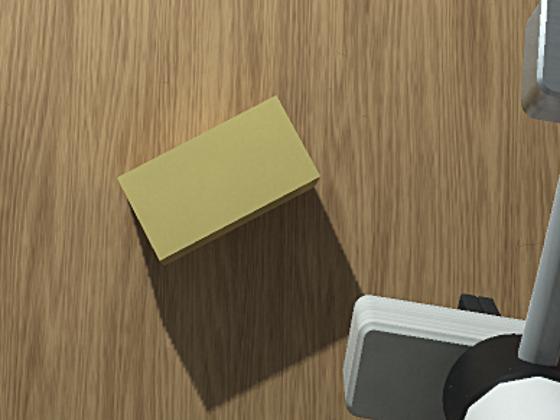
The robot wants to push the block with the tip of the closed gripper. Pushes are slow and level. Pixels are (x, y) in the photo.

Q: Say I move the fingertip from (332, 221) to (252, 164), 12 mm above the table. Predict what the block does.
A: It slides, and turns counterclockwise by about 30° (seen from above).
